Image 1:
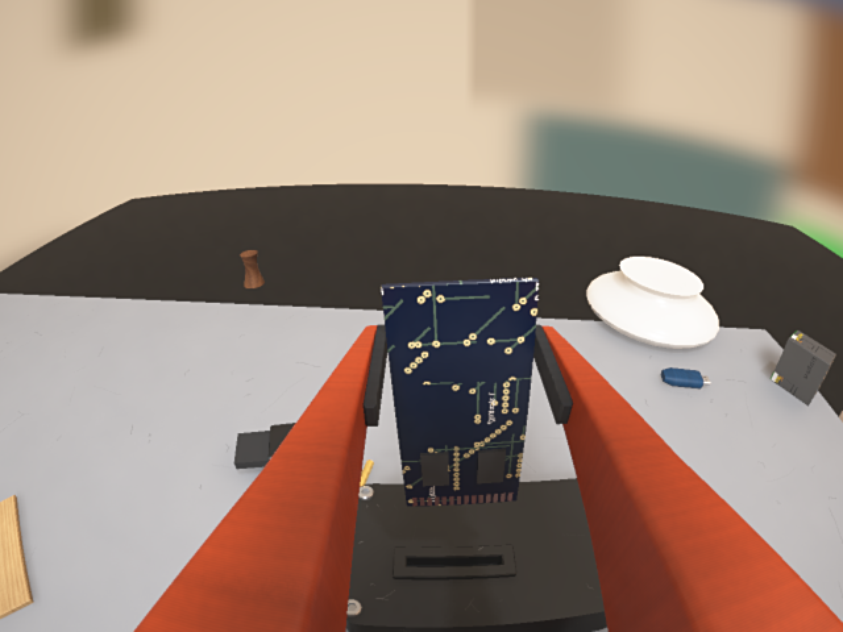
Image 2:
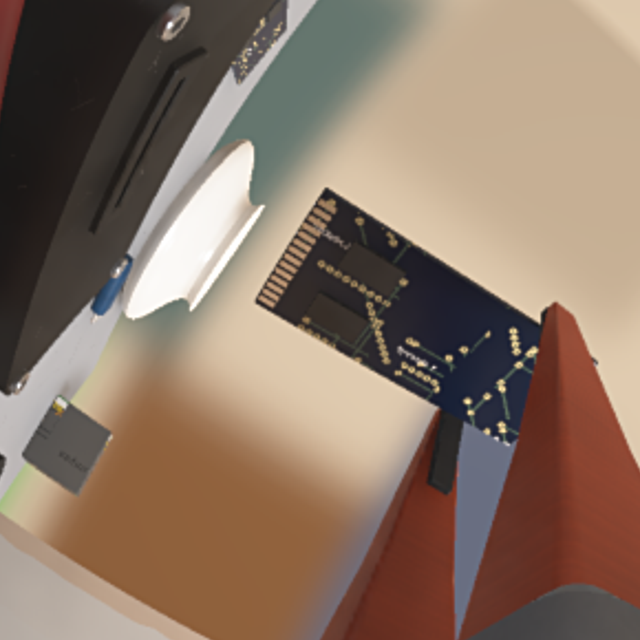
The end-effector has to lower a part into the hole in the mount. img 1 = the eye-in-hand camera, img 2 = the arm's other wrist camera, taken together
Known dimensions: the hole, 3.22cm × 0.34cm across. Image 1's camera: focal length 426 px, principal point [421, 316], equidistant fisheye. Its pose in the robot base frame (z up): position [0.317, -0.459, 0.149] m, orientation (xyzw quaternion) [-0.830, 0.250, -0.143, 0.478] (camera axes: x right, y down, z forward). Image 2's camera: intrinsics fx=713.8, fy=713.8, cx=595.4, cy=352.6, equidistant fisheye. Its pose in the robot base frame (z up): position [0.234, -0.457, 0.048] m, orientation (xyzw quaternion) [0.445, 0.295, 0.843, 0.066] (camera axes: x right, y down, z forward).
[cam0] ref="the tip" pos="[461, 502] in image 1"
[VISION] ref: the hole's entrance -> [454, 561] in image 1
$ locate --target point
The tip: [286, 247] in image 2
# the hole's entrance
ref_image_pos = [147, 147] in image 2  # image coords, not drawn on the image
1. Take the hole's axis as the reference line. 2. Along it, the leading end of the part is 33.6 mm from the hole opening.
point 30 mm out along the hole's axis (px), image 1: [460, 514]
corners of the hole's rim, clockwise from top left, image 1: [406, 557], [502, 555], [503, 563], [406, 565]
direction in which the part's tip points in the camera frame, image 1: [0.06, 0.89, 0.44]
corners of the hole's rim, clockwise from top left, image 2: [180, 82], [189, 76], [121, 204], [113, 211]
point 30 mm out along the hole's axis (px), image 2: [269, 239]
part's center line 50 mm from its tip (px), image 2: [496, 372]
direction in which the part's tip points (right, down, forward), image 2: [-0.75, -0.48, -0.46]
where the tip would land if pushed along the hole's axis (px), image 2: [151, 144]
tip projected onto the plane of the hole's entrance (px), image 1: [454, 557]
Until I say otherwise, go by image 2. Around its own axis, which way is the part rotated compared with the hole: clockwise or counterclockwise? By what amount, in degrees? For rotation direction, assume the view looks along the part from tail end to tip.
0 deg
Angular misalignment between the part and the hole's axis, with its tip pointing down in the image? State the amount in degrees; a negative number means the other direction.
+5
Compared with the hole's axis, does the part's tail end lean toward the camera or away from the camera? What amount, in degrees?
away, 1 deg
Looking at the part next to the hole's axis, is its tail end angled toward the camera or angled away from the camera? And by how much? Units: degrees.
away, 1 deg
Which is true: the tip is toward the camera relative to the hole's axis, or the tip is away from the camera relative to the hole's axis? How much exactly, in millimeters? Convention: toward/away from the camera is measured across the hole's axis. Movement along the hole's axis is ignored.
away, 1.4 mm
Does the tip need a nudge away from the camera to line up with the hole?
no
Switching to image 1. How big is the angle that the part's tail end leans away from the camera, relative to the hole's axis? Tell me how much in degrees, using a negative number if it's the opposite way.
+3
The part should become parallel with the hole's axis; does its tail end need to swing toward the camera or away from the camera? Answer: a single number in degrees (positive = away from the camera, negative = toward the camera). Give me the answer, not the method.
-3
